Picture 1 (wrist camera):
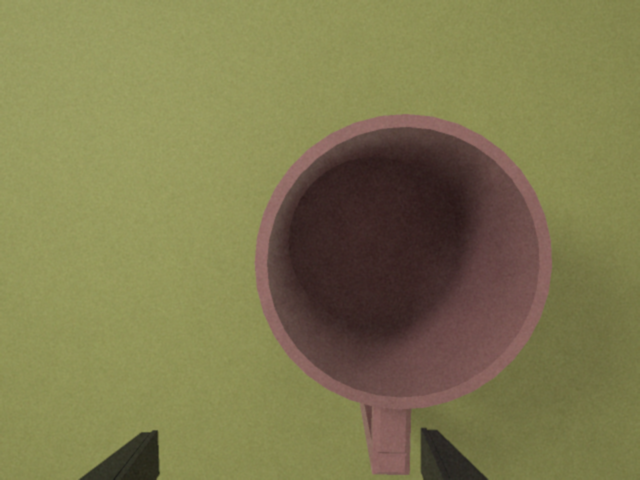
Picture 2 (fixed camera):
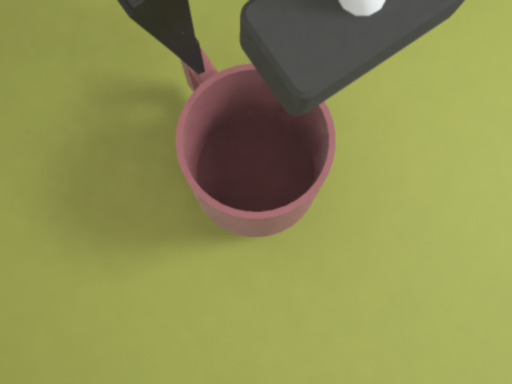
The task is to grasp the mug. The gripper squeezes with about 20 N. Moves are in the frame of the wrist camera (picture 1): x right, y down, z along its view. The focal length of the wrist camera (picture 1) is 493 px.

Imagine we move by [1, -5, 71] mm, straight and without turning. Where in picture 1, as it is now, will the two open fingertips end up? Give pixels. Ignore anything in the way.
[217, 364] and [386, 362]

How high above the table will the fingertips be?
30 mm

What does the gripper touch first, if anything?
The mug

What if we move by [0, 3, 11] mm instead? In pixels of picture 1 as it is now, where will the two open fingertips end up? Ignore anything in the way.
[171, 446] and [412, 444]

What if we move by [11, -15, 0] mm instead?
[201, 395] and [462, 392]

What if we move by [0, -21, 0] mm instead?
[159, 373] and [420, 370]
